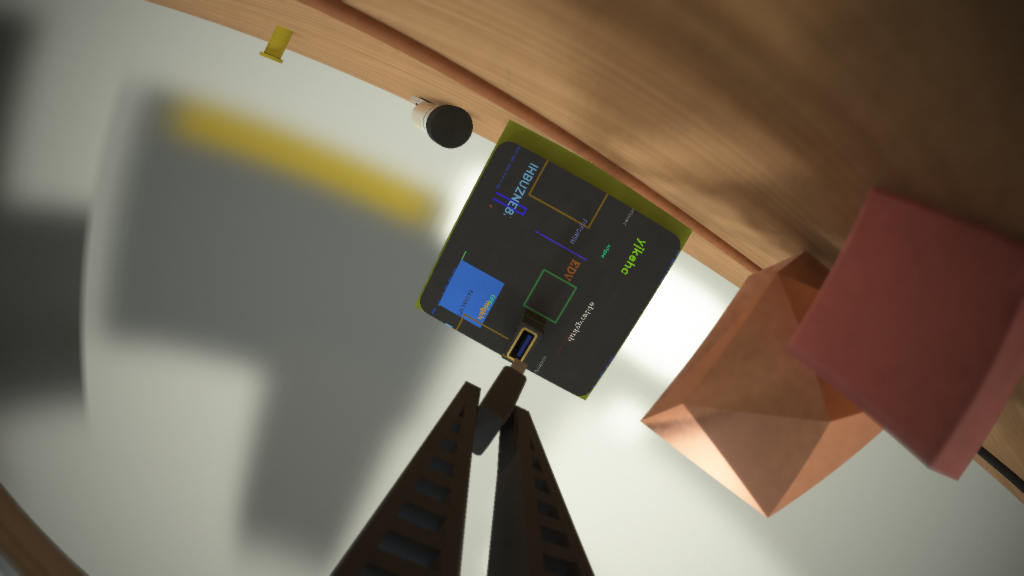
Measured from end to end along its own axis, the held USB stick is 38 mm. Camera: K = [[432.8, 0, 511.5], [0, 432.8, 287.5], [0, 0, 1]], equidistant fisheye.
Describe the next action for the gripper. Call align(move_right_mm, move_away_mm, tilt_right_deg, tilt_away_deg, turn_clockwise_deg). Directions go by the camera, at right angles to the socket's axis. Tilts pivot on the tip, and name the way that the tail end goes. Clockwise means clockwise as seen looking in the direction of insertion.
align(0.0, 0.0, 5, 1, -1)
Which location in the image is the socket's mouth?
(521, 345)
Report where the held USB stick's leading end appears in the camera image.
(512, 375)
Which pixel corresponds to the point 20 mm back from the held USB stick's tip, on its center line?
(498, 401)
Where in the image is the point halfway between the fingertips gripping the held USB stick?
(490, 407)
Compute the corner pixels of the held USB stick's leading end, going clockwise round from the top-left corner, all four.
(515, 357), (528, 364), (509, 393), (497, 386)
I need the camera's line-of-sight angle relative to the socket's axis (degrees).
21
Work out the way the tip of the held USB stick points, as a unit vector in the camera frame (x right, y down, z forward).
[0.20, -0.17, 0.97]
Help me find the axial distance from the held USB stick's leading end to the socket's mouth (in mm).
28.1
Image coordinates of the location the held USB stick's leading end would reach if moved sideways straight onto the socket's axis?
(512, 376)
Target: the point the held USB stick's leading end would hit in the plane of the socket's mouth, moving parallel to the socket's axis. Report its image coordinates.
(521, 345)
